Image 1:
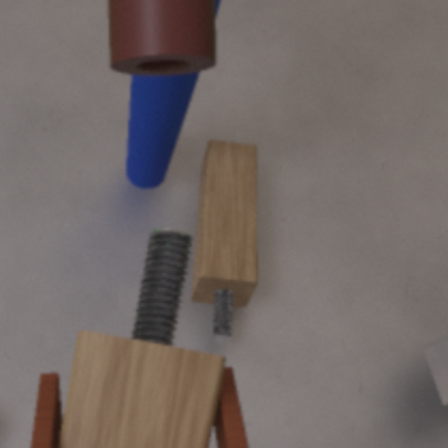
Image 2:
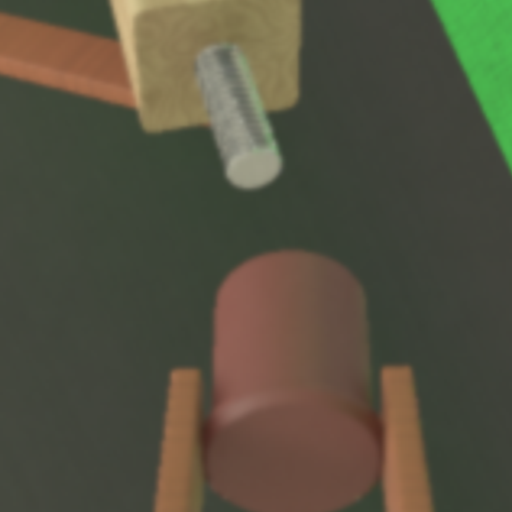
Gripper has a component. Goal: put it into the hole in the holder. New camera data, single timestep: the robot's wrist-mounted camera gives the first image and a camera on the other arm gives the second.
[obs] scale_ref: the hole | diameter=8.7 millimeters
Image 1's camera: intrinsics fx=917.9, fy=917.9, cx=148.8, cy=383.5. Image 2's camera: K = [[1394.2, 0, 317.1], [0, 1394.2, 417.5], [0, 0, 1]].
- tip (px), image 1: [171, 234]
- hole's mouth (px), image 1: [163, 65]
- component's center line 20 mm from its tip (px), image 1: [151, 344]
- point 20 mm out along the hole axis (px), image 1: [166, 181]
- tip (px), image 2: [254, 170]
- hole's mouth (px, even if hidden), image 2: [291, 309]
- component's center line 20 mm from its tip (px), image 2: [221, 69]
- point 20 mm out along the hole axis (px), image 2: [289, 209]
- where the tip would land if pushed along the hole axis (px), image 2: [253, 312]
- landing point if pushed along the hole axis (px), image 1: [167, 60]
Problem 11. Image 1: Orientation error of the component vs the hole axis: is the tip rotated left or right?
right
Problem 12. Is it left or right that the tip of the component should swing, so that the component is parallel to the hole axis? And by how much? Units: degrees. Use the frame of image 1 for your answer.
left, 12°
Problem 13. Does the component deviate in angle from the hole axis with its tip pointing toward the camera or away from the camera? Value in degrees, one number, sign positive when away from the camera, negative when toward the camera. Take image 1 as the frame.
15
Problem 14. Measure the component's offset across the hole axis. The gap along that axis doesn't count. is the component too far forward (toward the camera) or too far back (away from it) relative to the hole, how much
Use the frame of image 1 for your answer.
too far forward, 4.8 mm
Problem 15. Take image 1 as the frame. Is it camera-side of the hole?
Yes.
